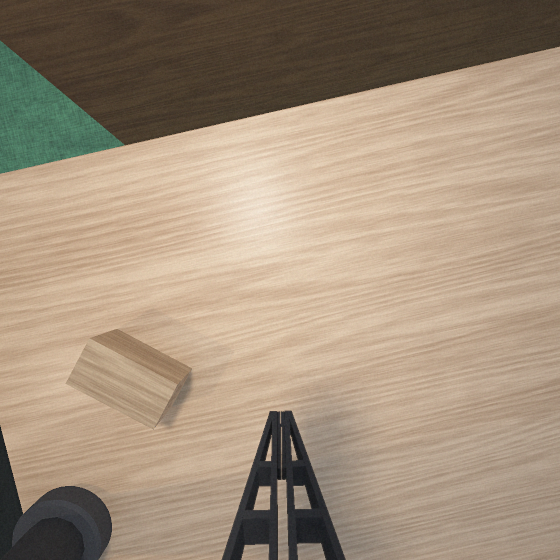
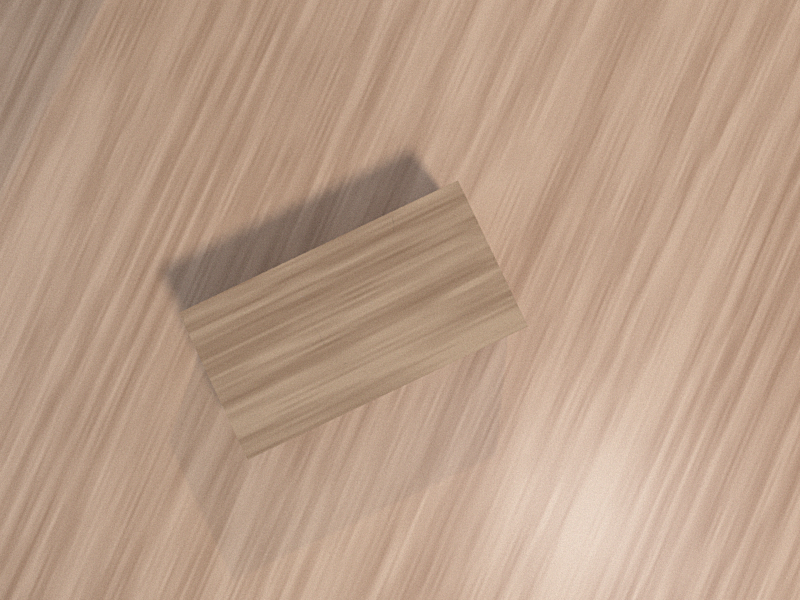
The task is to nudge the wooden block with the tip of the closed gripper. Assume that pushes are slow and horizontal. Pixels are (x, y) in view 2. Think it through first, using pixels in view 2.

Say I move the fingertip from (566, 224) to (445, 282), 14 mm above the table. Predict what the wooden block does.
Center of mass: (357, 319)
Looking along the push, its line passes 1 mm left of the center of mass.
That leaves almost no lever to turn it.
Answer: It slides along with almost no turn.
